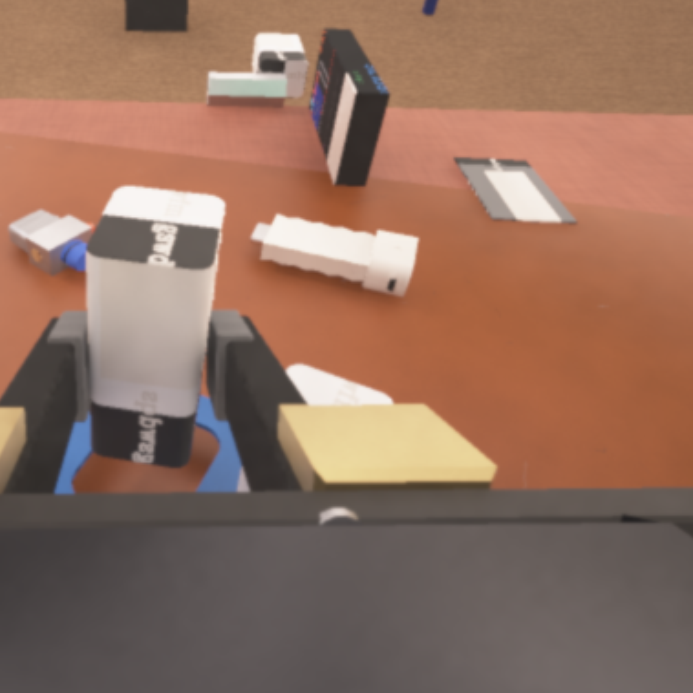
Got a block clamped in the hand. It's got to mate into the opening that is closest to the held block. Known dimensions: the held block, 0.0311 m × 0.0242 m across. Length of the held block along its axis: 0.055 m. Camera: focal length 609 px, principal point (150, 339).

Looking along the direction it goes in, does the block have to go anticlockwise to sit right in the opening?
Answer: No
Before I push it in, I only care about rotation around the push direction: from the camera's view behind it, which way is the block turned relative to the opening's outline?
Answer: Counterclockwise
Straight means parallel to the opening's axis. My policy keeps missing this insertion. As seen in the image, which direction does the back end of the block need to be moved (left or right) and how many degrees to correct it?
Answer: Left, 2 degrees
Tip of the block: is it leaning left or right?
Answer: Left.
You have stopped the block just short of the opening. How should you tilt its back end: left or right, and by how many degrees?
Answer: Left, 2°
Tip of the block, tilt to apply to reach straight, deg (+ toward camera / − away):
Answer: -4°
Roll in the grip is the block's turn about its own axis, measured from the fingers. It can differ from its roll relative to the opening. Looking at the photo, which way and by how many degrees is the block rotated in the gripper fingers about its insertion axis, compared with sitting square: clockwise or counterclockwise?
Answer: clockwise, 10°
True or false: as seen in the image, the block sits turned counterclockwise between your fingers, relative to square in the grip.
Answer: False
